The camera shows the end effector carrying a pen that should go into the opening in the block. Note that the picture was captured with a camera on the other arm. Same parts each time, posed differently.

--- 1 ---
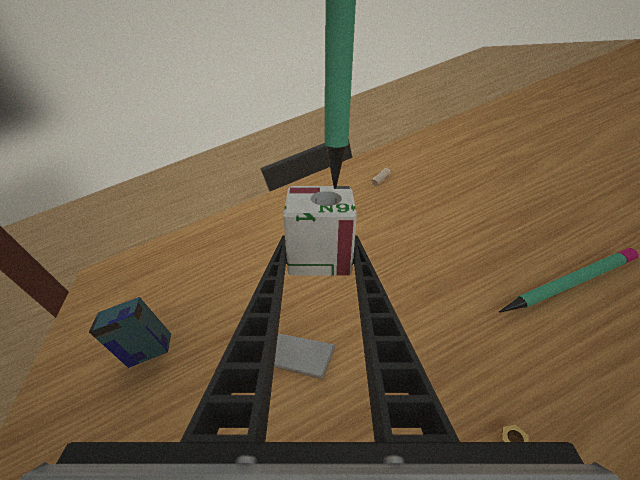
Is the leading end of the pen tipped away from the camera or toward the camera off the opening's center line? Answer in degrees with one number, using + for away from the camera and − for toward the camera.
0
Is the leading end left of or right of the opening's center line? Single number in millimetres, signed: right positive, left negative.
4.0
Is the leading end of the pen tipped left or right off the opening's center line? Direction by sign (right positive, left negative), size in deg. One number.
0
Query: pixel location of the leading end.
[334, 188]
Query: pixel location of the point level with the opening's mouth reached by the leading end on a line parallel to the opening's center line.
[334, 194]
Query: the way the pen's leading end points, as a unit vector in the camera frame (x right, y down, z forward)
[0.00, 0.82, 0.58]

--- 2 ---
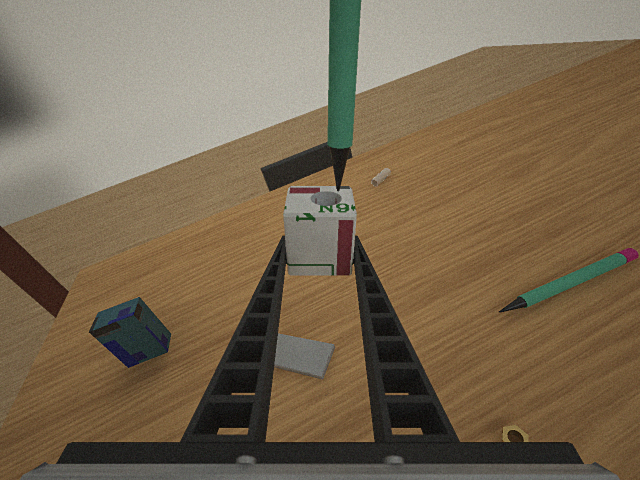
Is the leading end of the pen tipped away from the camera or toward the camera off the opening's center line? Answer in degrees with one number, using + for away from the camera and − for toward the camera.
0
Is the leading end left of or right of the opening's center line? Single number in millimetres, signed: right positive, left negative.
5.4
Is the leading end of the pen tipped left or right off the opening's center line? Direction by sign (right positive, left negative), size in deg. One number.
0
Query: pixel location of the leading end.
[338, 190]
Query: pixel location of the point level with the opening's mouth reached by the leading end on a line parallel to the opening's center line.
[337, 199]
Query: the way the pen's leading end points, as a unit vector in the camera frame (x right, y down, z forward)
[0.00, 0.82, 0.58]

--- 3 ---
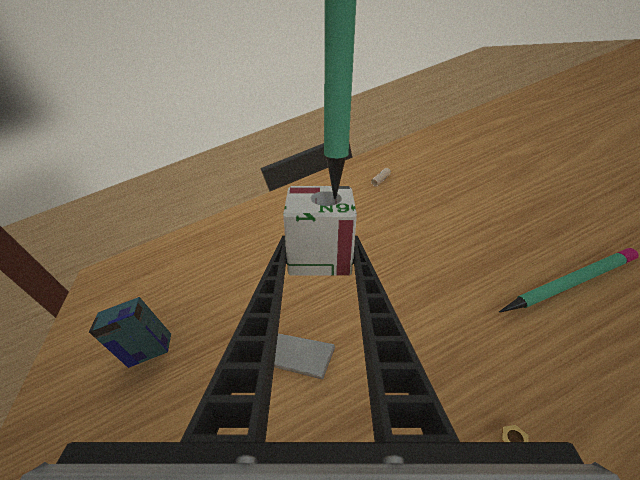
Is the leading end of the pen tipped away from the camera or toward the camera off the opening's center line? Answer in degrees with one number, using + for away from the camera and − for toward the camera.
0
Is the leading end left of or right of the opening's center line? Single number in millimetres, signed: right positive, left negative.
4.1
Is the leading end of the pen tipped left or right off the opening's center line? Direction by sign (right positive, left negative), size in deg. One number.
0
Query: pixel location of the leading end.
[334, 198]
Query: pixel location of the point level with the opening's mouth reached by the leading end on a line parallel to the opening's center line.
[334, 199]
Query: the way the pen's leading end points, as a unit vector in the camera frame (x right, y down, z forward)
[0.00, 0.81, 0.58]

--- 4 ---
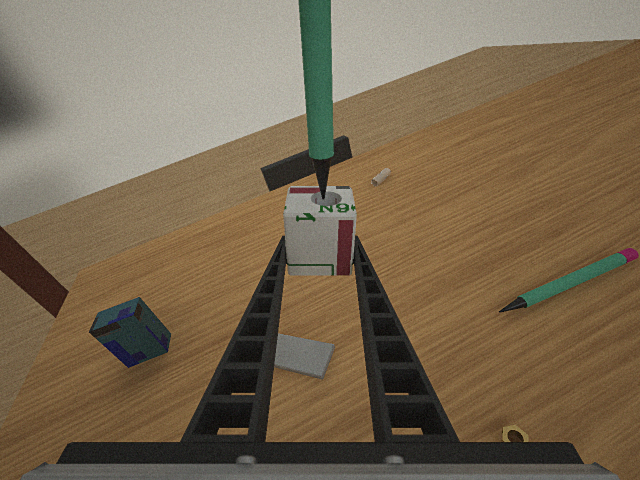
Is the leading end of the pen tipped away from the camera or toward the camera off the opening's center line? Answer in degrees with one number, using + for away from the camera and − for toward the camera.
2
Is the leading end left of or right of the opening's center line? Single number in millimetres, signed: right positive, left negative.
-1.3
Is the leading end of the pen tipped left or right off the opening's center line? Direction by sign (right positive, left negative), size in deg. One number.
3
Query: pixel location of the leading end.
[323, 198]
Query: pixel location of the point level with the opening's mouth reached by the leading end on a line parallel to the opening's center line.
[323, 199]
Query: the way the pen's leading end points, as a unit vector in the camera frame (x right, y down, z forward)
[0.05, 0.80, 0.60]

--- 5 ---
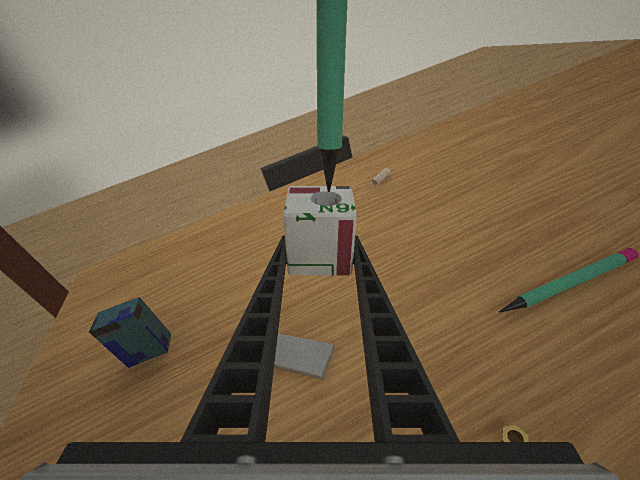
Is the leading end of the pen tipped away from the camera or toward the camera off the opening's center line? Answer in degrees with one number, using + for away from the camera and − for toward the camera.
0
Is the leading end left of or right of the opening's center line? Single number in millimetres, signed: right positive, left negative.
1.2
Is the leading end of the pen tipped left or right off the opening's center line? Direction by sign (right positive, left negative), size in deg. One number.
0
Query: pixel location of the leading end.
[328, 191]
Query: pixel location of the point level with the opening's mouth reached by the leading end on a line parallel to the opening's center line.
[328, 197]
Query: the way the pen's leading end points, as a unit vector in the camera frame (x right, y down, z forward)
[0.00, 0.82, 0.58]
